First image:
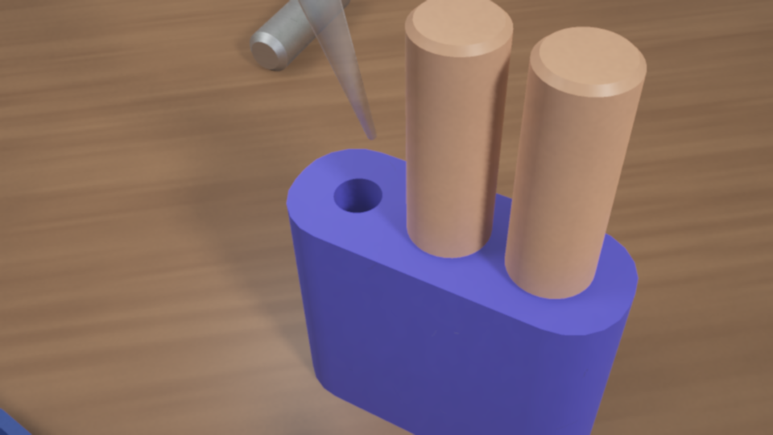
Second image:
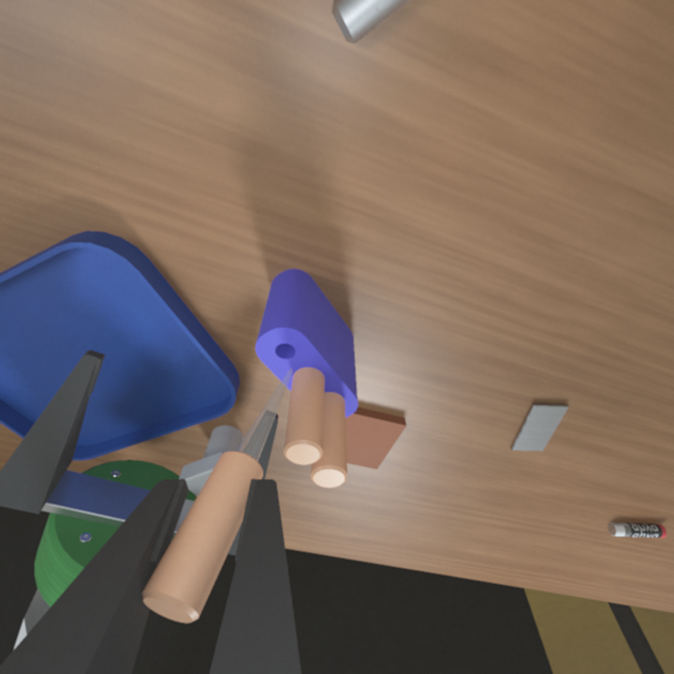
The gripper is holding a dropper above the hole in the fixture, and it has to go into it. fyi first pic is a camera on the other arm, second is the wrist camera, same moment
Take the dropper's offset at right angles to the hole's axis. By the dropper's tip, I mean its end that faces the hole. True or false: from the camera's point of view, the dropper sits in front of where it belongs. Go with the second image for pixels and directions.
True

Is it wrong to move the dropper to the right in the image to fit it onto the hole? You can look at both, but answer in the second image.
Yes

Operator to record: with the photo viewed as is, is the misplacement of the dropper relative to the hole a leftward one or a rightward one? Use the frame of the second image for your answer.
Rightward

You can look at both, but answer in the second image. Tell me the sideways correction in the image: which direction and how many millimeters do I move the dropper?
Left, 3.2 mm

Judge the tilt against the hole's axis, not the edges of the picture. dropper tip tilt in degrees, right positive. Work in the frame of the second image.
14

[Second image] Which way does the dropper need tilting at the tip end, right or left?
Left
